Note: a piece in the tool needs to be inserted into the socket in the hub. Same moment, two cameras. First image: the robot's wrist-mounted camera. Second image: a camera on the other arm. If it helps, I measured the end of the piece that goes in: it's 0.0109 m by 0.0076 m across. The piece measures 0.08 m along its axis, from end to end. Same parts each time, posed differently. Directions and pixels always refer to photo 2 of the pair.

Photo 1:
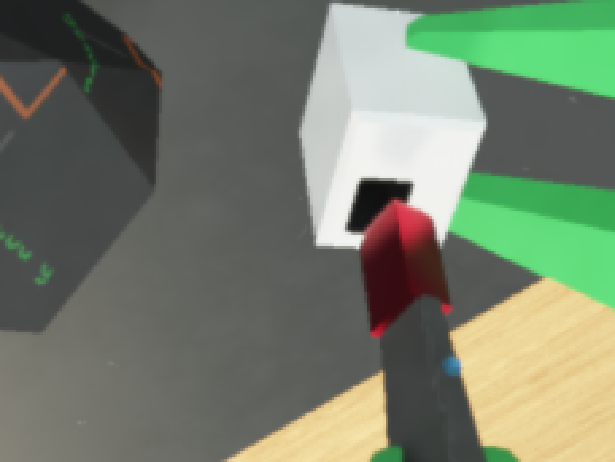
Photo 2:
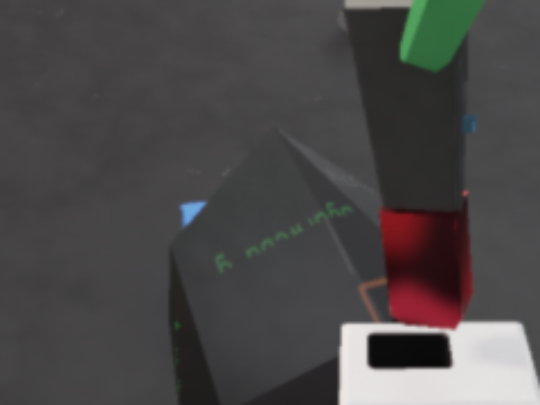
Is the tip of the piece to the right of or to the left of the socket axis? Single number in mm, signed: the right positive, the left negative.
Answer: 3.5
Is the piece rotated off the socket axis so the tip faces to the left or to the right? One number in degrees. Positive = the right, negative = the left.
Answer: 6
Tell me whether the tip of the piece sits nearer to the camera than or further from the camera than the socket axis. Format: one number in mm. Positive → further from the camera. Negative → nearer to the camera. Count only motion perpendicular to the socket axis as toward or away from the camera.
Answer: -0.5
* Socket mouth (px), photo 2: (409,350)
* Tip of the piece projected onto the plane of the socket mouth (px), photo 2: (432,352)
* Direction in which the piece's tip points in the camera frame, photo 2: [0.10, 0.88, 0.46]

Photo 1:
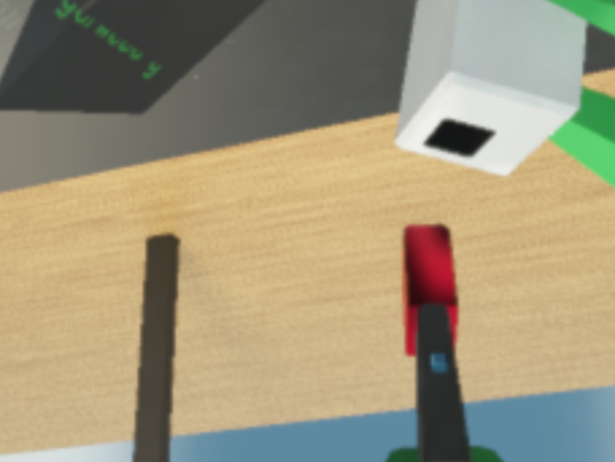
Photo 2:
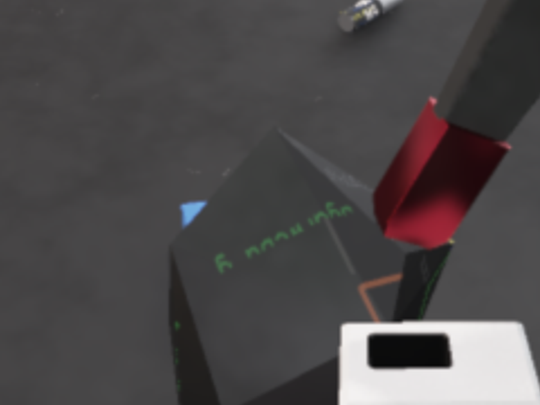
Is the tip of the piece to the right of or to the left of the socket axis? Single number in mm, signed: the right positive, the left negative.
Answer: -1.5
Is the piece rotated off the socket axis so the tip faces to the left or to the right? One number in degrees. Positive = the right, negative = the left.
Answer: -28
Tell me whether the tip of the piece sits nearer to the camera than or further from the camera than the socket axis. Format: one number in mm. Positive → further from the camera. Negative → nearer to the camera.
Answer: 2.8
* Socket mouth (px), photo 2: (409,350)
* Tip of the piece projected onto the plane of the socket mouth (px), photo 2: (399,339)
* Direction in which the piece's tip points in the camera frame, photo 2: [-0.47, 0.77, 0.42]

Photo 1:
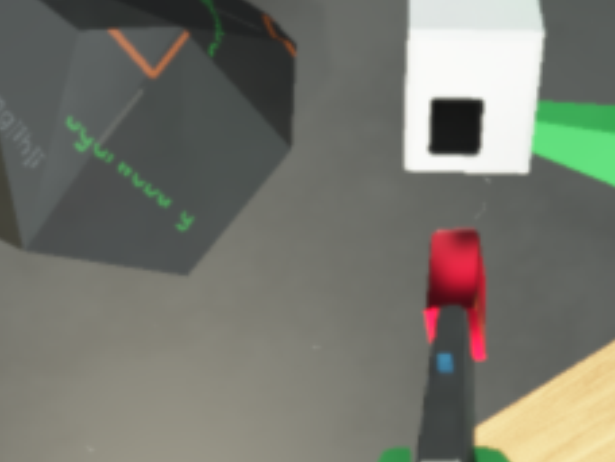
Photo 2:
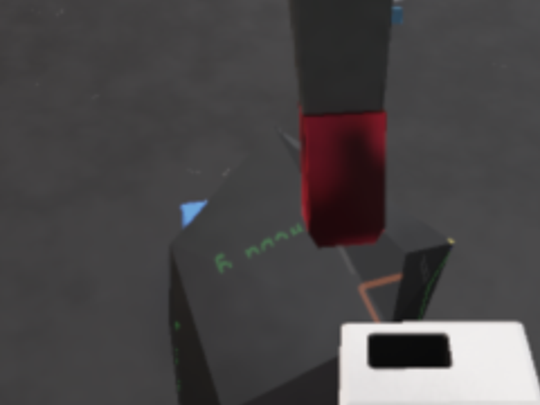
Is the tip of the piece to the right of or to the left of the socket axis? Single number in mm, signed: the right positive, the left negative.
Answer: -9.8
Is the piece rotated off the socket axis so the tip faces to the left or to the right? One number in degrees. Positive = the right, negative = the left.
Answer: 0
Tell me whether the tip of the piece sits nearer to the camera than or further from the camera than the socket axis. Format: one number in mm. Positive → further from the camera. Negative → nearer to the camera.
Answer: -0.7
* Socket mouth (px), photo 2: (409,350)
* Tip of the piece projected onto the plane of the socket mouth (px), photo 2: (345,352)
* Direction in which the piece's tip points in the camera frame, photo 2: [0.00, 0.92, 0.40]

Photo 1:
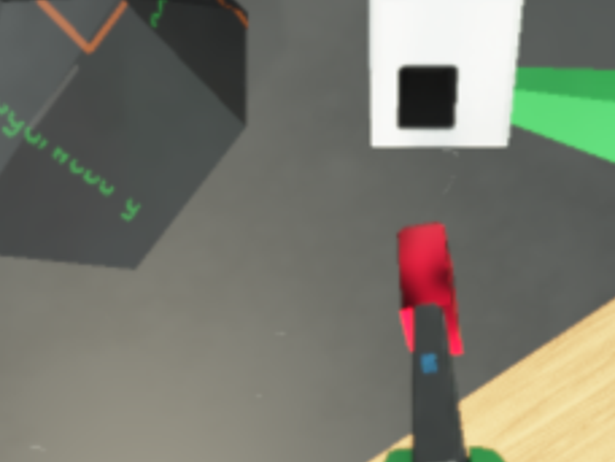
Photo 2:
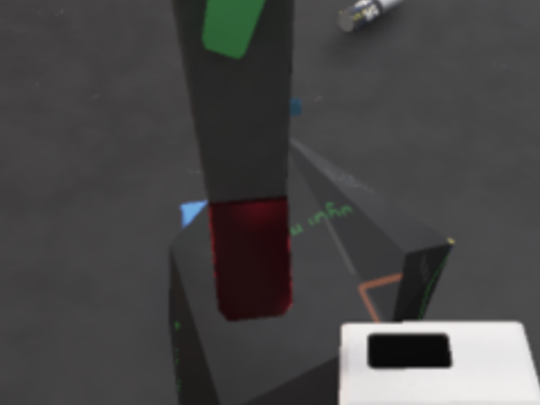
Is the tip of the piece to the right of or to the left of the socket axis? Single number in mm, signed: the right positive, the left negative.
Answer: -23.3
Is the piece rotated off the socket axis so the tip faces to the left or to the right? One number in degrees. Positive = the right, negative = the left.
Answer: 0
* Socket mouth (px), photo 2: (409,350)
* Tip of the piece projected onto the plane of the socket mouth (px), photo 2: (257,351)
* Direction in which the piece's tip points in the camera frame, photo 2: [0.00, 0.89, 0.46]

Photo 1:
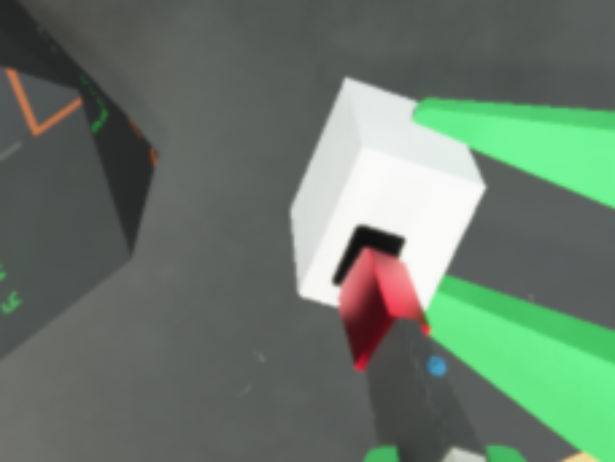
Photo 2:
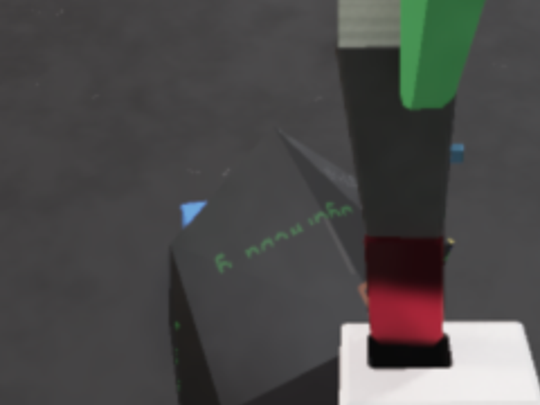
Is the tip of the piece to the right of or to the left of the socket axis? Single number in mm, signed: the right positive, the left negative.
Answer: -0.2
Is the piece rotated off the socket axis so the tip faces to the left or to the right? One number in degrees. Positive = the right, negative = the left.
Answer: 2
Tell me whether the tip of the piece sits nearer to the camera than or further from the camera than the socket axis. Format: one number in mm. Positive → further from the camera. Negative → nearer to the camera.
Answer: 0.3
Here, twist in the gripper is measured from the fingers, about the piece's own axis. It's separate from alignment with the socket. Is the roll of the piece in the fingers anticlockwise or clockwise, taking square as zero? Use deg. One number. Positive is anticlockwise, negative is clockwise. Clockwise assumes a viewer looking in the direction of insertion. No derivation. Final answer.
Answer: -29
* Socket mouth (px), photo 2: (409,350)
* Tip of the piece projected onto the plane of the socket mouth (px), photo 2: (407,348)
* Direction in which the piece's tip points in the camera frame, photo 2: [0.05, 0.83, 0.55]
